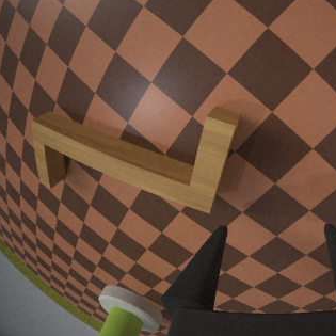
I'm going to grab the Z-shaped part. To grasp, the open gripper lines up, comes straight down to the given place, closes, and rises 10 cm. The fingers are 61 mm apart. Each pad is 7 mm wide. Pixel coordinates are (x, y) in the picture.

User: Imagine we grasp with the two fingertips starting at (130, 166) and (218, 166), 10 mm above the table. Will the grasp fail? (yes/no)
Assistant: yes
